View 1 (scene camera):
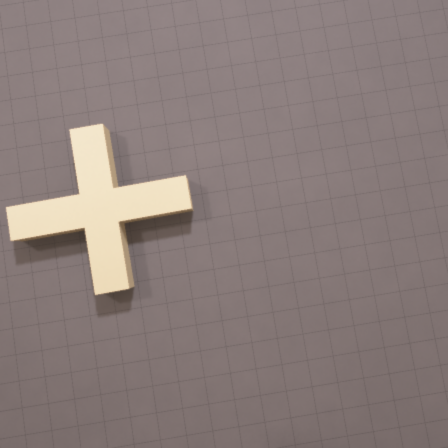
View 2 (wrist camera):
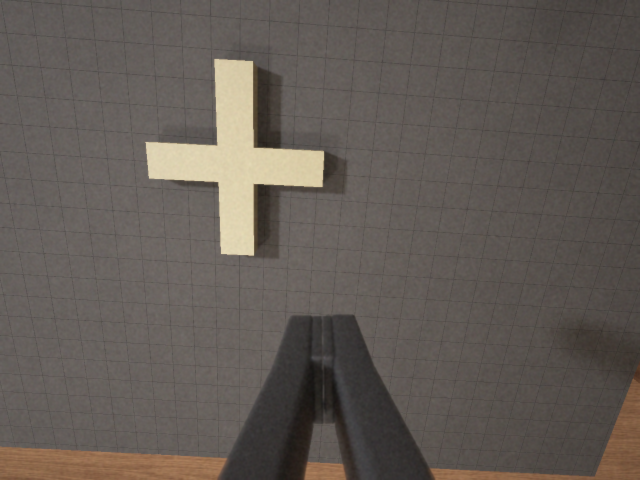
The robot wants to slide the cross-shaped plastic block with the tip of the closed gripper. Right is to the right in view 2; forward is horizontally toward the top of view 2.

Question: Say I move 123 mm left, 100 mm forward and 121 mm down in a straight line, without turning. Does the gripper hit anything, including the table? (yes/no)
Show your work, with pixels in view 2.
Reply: Path of the gripper's tip: [322, 344] to [94, 55]
Height above the table: 149 mm to 28 mm
Nothing is in the way.
Answer: no
